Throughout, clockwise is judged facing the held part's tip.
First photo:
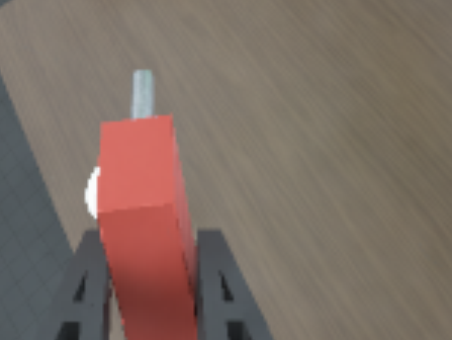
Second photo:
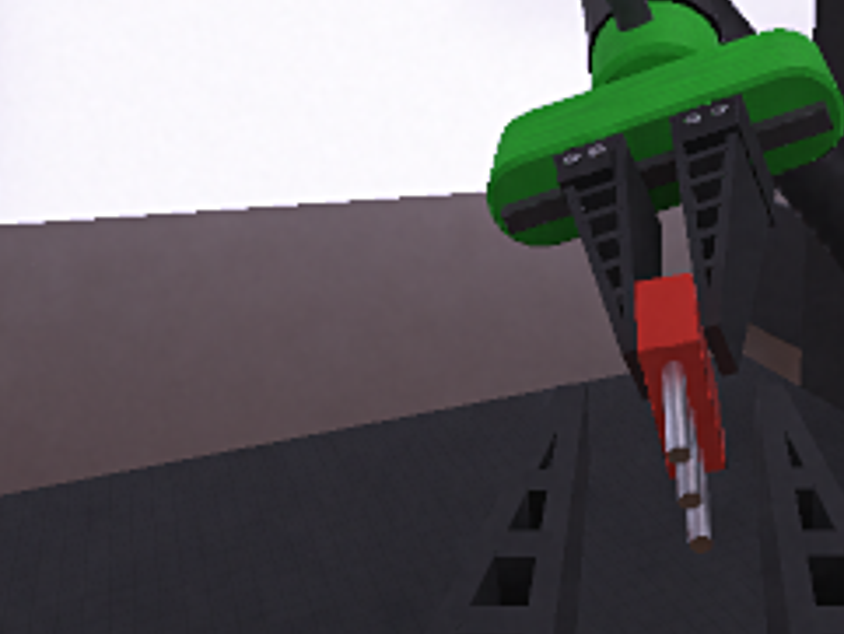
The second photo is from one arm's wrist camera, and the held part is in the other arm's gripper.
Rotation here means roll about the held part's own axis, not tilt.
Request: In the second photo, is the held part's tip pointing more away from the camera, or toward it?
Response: Toward

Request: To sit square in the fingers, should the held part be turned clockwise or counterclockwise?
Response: Counterclockwise

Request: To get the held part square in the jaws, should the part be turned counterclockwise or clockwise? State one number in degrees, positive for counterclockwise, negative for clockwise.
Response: 9
